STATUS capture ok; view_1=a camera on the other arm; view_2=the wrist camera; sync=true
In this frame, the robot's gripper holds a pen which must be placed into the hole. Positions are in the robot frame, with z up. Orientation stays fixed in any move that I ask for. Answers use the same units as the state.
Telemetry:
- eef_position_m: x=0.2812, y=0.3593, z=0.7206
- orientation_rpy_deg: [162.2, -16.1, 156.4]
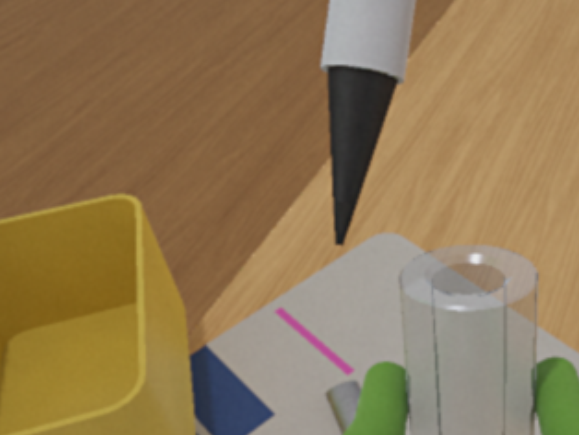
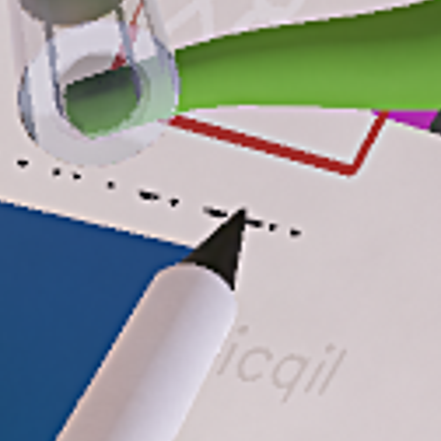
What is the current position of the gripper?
x=0.2812, y=0.3593, z=0.7206
